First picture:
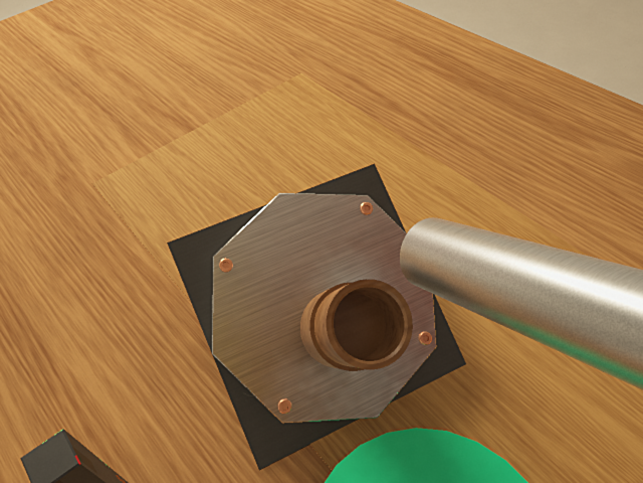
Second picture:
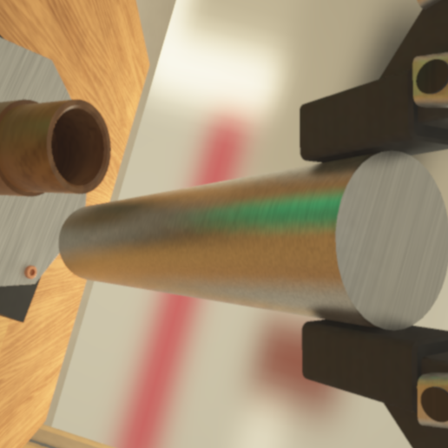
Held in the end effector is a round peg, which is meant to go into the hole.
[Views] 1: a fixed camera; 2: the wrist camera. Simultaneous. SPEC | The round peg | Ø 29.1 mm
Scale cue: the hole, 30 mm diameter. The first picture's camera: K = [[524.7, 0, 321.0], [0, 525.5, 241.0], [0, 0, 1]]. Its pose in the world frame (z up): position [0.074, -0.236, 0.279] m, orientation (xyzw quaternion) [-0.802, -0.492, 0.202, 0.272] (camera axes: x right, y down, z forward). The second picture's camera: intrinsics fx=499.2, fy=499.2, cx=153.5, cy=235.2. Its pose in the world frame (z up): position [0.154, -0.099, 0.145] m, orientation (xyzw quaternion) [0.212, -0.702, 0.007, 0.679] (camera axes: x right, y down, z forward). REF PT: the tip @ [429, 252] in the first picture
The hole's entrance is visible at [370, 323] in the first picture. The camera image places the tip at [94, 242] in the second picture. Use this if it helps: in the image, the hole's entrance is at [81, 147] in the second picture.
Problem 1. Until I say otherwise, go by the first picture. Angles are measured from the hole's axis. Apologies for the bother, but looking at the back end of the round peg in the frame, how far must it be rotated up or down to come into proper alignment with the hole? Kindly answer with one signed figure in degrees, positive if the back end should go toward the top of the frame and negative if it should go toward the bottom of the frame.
+25°
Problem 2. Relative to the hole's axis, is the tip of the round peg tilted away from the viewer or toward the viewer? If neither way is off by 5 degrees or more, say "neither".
Toward
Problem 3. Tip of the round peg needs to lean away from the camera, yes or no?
Yes
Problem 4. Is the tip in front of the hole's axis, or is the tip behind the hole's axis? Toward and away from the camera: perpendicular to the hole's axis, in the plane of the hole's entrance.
Behind
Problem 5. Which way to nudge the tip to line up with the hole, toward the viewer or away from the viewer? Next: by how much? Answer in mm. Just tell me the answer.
Toward, 30.9 mm
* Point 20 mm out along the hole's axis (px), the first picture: [384, 321]
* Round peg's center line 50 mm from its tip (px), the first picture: [523, 286]
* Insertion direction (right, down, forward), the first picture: [-0.18, 0.19, 0.97]
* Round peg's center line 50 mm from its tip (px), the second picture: [158, 242]
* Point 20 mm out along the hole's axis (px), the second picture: [121, 146]
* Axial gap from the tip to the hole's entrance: 8.4 mm
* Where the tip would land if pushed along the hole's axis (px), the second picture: [78, 241]
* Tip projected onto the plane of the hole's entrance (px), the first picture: [422, 256]
